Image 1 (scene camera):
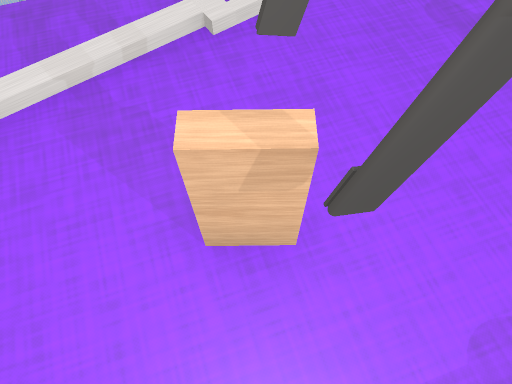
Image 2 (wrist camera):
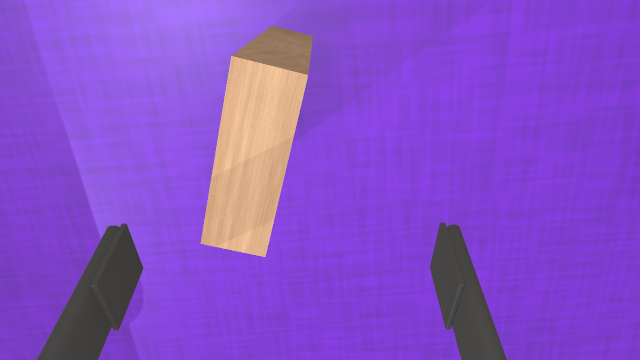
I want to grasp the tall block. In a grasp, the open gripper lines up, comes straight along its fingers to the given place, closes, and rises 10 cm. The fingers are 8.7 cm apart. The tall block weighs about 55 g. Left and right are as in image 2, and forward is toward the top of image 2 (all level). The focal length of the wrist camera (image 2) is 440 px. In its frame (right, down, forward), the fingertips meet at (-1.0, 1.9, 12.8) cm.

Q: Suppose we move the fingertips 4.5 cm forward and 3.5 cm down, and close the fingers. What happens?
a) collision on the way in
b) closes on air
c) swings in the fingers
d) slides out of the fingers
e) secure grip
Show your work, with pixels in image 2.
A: Open fingertips: (153, 70) and (421, 69)
Their height above the table: 5.6 cm
Way in: clear.
The fingers overlap it by 4.4 cm from their tips.
Width at the pads: 2.2 cm
Once gripped, the pads press on it head-on.
Weight: about 55 g
Center of mass: (269, 116)
The pads can hold that.
Answer: e

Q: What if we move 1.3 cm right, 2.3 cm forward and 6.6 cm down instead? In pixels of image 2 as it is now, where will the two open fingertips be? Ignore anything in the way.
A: (221, 112) and (433, 111)

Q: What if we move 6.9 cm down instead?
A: (196, 161) and (396, 160)
